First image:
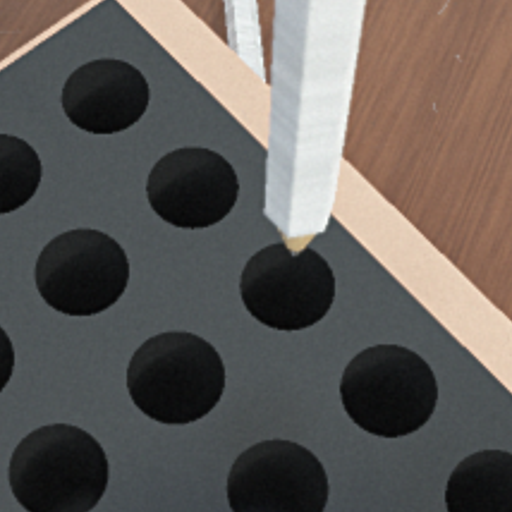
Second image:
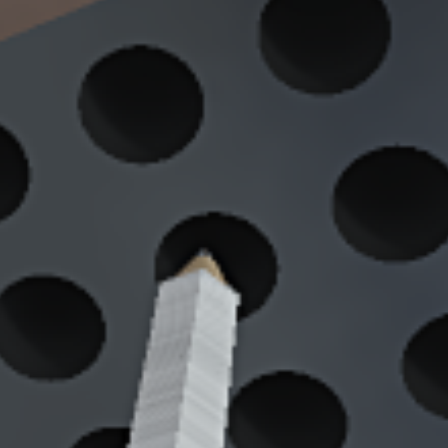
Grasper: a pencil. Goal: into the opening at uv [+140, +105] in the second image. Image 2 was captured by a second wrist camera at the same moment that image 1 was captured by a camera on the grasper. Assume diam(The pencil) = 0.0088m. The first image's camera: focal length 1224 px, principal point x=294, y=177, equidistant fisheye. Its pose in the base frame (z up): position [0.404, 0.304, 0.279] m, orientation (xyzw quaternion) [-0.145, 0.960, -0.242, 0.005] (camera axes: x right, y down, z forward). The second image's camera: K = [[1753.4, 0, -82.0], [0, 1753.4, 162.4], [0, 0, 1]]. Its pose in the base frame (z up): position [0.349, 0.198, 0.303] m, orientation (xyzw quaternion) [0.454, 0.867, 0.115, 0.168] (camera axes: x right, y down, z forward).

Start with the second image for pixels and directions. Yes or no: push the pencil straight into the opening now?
No. Shift the pencil 10 mm left and 3 mm closer to the camera. Then slide it straight in.
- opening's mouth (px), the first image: x=287, y=286
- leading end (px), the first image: x=294, y=252
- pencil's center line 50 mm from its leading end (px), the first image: x=317, y=34
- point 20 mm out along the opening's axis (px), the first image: x=295, y=234
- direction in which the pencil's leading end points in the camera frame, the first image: [-0.04, 0.48, 0.88]
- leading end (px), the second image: x=204, y=254
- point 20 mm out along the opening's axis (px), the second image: x=128, y=161
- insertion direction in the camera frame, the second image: [0.19, -0.35, 0.92]
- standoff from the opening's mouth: 36 mm
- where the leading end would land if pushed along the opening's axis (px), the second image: x=215, y=139
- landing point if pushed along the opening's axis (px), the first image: x=281, y=344
